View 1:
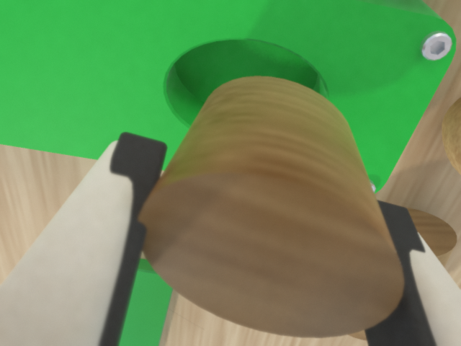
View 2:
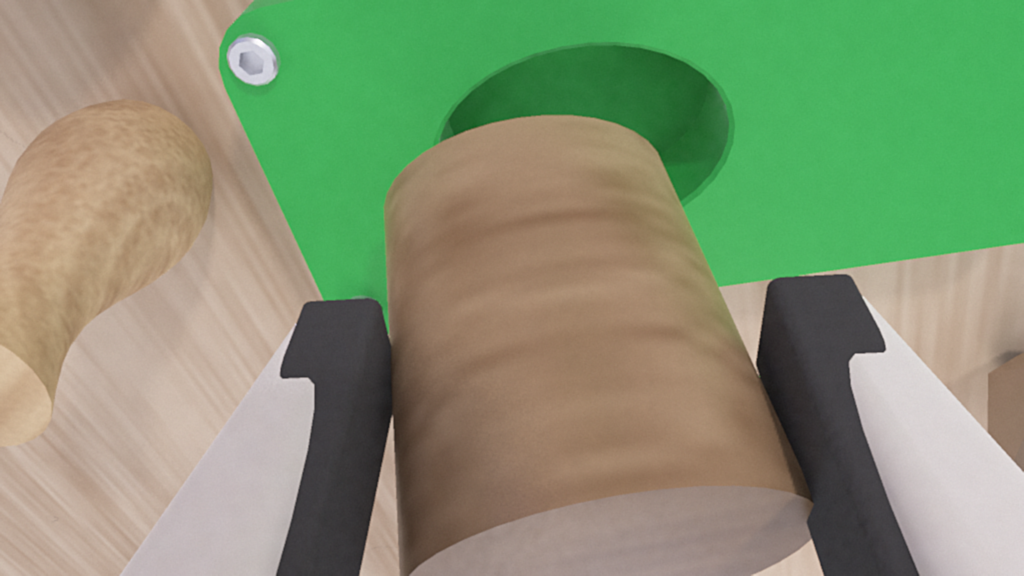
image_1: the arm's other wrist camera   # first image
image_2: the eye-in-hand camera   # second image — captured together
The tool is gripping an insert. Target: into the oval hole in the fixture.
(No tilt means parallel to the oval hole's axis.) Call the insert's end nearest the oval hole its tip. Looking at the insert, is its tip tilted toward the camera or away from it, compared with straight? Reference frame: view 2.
toward
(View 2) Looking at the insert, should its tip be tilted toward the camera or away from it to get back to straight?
away
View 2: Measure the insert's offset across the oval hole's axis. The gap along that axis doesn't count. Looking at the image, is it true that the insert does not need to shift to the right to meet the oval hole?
No
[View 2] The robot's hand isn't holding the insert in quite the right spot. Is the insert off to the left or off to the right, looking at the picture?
It's off to the left.
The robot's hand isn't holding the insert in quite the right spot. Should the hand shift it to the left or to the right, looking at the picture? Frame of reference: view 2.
It should shift it to the right.
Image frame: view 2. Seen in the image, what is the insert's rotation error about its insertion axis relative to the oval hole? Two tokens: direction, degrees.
clockwise 7
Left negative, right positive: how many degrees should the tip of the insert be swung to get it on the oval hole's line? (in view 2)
9°
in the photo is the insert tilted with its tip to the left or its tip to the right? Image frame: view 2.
left
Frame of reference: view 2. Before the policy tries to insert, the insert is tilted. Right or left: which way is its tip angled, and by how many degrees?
Left, 9 degrees
